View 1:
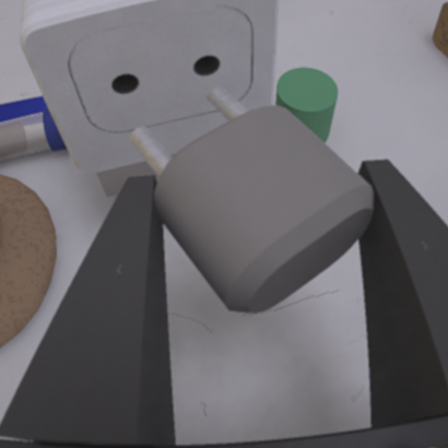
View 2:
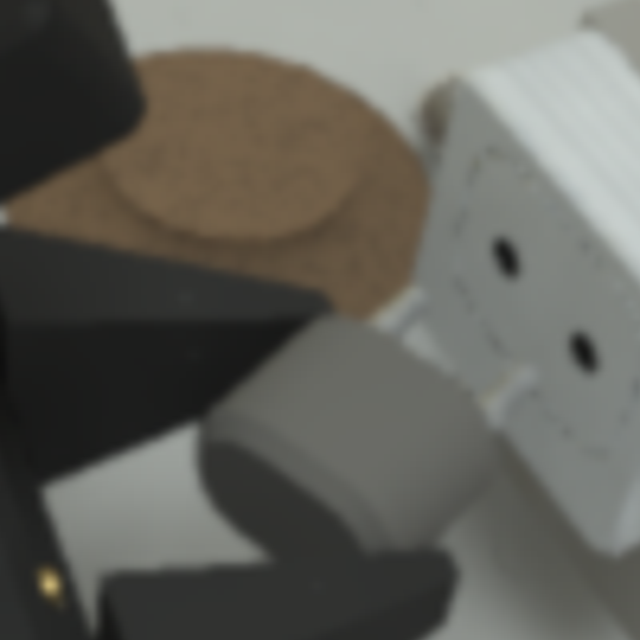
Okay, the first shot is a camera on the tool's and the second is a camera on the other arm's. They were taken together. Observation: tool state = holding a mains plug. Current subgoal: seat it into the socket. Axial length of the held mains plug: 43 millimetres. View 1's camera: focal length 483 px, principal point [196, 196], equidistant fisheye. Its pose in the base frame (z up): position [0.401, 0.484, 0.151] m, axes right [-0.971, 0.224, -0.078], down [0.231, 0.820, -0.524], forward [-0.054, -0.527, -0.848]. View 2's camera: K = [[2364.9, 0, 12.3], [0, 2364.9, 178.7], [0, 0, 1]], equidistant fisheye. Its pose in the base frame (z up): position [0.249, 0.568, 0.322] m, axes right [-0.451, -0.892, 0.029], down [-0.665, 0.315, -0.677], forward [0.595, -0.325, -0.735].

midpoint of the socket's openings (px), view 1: [166, 74]
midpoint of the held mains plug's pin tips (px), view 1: [177, 112]
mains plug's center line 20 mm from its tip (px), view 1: [233, 172]
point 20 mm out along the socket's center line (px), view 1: [184, 140]
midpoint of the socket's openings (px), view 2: [544, 305]
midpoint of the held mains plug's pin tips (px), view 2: [473, 335]
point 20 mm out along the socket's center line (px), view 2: [426, 355]
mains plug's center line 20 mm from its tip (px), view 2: [388, 416]
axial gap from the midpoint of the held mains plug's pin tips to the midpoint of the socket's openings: 12 mm
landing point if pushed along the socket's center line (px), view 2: [545, 304]
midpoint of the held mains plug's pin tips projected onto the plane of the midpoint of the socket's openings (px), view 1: [166, 73]

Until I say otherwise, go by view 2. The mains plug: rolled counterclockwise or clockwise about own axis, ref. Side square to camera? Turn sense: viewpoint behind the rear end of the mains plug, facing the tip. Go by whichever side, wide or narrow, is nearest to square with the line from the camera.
counterclockwise

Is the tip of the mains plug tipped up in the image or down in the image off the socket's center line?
up

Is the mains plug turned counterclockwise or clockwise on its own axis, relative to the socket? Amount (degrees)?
0 degrees

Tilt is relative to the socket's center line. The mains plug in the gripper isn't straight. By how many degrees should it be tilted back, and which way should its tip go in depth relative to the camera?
13°, tip toward the camera

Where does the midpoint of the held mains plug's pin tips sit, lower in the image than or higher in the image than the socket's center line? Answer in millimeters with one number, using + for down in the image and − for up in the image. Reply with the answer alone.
0
